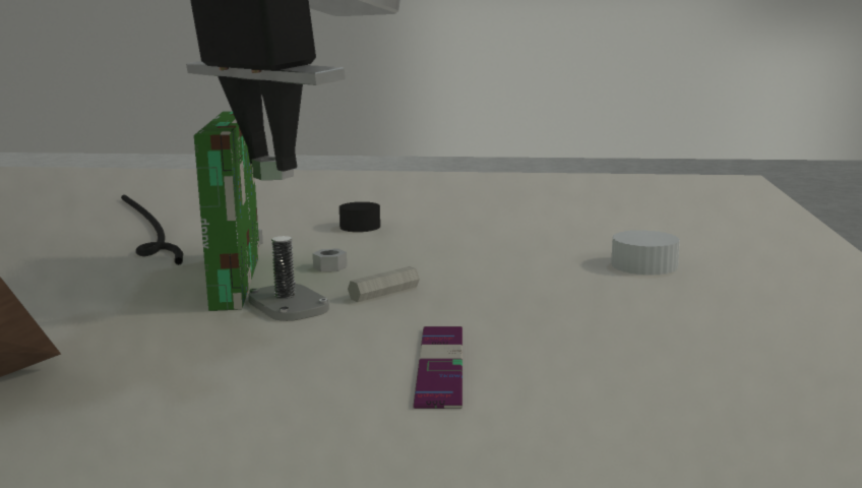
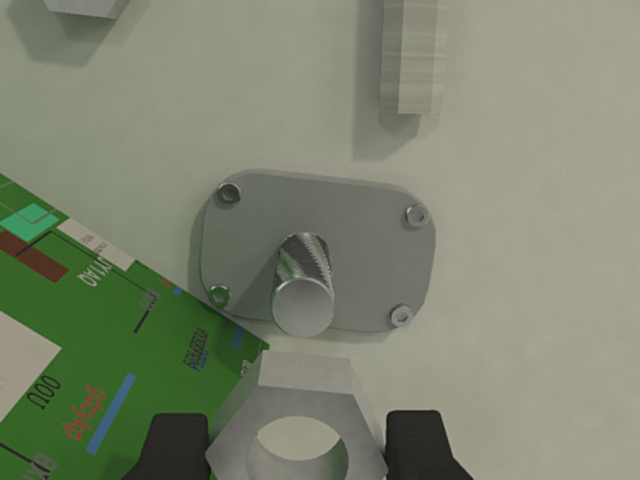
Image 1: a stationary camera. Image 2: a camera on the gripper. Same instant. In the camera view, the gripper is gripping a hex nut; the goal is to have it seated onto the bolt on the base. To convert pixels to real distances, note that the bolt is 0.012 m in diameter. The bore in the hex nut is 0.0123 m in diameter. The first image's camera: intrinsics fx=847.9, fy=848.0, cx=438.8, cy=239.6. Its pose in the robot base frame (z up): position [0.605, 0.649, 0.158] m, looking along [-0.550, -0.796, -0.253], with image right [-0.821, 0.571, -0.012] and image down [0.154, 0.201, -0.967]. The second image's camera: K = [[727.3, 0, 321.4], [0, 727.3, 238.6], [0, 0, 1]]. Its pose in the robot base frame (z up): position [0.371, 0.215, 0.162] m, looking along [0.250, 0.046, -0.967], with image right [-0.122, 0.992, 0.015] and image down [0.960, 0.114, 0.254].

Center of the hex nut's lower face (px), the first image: [273, 177]
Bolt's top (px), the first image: [281, 238]
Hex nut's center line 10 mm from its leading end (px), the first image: [272, 159]
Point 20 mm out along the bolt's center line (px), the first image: [279, 203]
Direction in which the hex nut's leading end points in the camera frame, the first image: [0.02, 0.97, 0.26]
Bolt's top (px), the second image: [302, 308]
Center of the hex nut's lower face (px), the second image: [298, 419]
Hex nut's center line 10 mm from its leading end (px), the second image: [297, 461]
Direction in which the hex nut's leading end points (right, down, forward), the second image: [-0.01, -0.27, 0.96]
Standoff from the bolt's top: 35.4 mm
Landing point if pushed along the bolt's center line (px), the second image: [301, 322]
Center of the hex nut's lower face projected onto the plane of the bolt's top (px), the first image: [277, 239]
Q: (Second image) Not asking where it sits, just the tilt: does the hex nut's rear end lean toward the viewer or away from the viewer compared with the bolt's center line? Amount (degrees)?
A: 1° away
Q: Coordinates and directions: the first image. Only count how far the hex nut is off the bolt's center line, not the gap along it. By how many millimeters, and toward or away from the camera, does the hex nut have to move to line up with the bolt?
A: 1.2 mm away from the camera.
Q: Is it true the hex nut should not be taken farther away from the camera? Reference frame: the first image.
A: No
